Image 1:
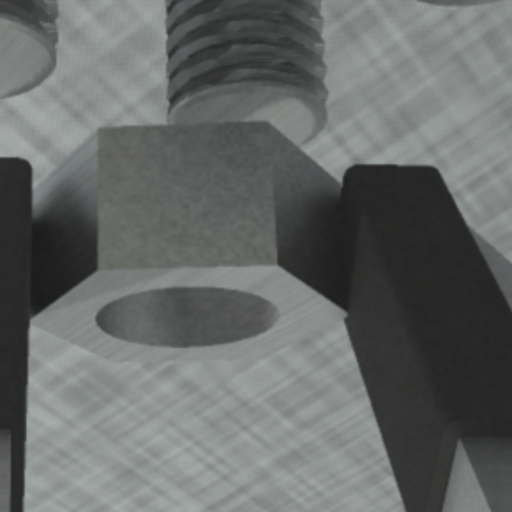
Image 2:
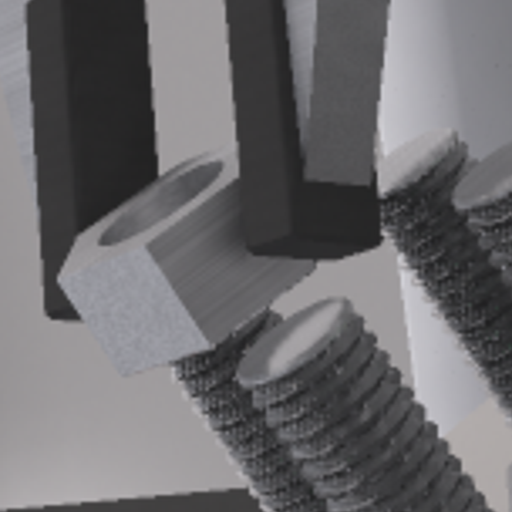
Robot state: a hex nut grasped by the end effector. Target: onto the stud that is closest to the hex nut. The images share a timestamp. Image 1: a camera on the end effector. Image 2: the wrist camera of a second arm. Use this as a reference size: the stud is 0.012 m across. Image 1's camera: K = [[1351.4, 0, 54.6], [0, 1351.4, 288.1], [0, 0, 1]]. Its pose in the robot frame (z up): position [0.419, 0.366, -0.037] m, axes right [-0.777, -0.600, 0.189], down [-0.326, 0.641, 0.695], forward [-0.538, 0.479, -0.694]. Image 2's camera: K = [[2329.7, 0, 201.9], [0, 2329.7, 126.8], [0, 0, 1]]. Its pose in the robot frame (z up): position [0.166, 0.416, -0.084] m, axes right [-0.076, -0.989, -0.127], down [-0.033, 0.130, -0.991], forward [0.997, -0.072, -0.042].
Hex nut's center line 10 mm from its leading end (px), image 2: (162, 204)
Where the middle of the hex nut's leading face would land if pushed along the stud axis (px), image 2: (256, 345)
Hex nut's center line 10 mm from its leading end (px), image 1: (186, 316)
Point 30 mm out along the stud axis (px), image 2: (90, 43)
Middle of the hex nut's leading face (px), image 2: (226, 301)
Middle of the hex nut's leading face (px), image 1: (182, 184)

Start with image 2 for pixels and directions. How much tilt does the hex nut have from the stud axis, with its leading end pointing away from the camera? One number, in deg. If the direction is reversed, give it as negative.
-1
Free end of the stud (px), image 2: (291, 336)
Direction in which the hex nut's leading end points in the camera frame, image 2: [0.53, 0.83, 0.18]

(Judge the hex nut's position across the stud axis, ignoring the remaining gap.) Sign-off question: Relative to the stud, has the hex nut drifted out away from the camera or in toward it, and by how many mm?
Out away from the camera, 3.9 mm

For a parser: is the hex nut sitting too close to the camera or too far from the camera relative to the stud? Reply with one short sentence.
It is too far from the camera.

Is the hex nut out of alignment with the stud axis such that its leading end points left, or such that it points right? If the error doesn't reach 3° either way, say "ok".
ok

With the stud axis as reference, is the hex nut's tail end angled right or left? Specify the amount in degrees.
1° right
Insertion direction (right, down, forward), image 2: [0.55, 0.81, 0.19]
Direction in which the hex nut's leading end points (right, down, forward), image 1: [0.01, -0.94, 0.35]
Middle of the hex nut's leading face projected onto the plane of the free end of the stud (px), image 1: (181, 125)
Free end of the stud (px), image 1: (247, 127)
